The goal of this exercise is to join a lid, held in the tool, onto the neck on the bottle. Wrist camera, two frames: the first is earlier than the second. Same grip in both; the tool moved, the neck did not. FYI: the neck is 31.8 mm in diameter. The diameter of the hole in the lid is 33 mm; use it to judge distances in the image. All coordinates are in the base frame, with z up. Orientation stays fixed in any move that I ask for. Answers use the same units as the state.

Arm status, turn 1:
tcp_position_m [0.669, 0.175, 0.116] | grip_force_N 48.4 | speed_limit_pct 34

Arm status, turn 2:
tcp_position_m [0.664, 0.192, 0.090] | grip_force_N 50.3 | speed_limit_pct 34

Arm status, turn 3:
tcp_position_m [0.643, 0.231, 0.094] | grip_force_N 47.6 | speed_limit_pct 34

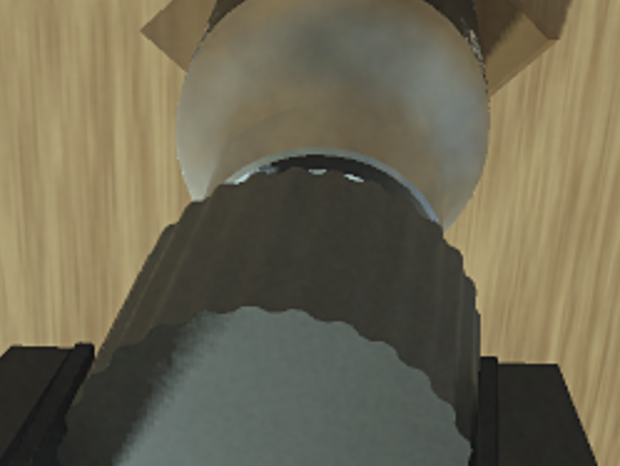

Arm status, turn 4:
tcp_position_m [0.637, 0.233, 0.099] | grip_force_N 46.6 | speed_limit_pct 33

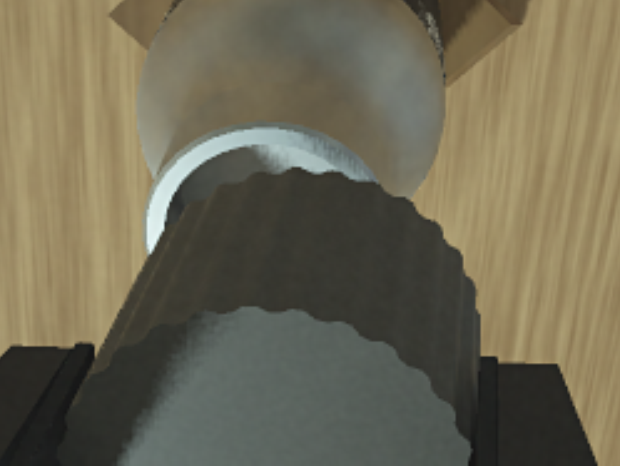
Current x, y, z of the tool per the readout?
[0.637, 0.233, 0.099]

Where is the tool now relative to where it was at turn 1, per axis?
[-0.032, 0.058, -0.017]
